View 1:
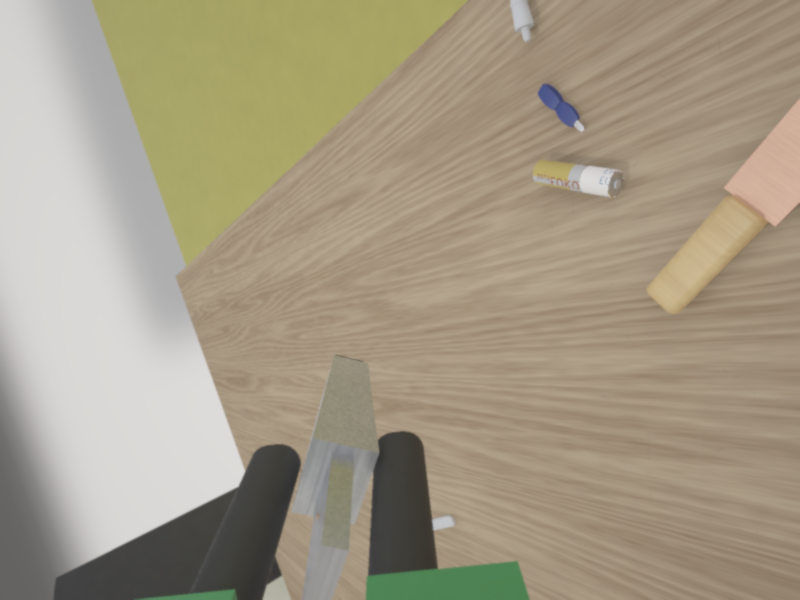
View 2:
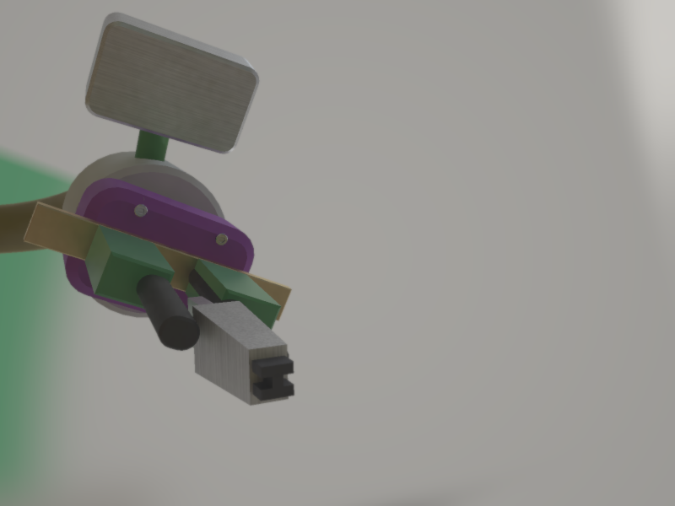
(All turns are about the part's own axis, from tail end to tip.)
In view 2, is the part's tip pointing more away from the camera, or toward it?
toward

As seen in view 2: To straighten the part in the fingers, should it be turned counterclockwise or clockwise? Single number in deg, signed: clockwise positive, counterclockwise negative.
22.5

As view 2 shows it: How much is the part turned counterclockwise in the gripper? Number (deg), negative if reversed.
22.5

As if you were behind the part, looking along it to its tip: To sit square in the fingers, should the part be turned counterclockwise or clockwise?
counterclockwise

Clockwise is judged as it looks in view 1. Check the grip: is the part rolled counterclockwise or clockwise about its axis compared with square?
clockwise
